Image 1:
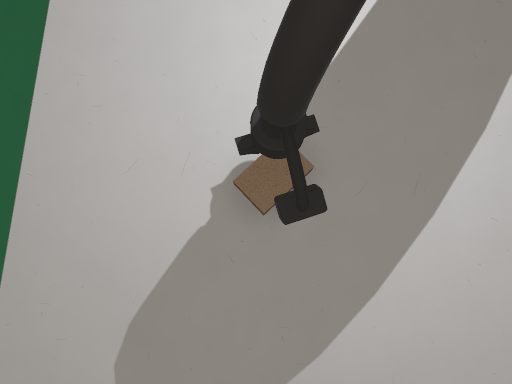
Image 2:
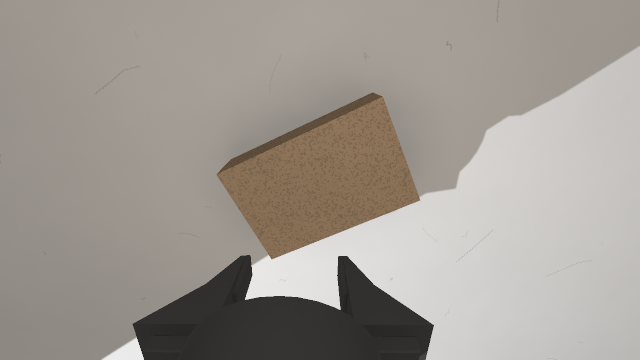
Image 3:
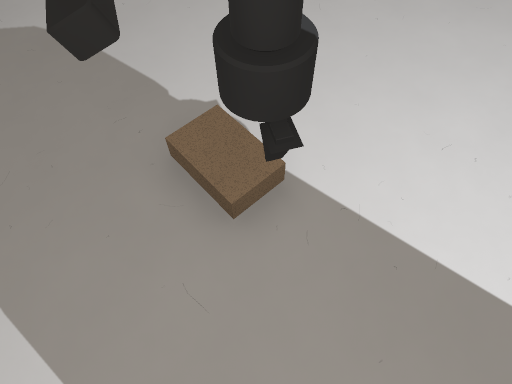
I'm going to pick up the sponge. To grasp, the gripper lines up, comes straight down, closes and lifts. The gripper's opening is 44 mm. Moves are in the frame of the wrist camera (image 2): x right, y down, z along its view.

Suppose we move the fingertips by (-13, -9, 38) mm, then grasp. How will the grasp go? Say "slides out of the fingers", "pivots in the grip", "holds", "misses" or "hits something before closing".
hits something before closing

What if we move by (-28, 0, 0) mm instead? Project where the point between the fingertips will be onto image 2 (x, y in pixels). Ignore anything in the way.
(239, 265)
